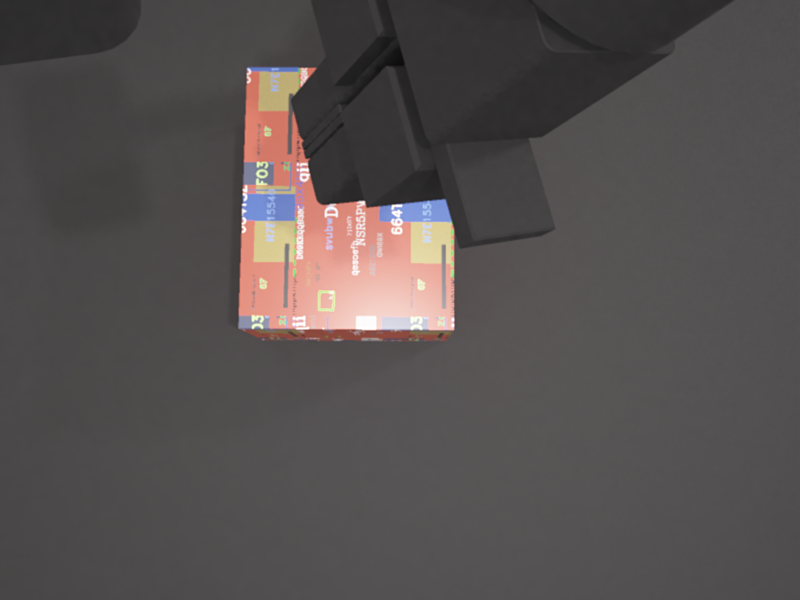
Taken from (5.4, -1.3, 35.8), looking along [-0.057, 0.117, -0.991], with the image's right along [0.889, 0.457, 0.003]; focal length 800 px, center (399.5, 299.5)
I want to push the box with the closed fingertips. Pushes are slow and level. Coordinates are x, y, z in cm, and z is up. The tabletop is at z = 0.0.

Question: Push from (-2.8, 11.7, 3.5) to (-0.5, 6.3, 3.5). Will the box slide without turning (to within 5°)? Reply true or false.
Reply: true

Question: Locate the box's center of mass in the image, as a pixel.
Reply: (352, 212)
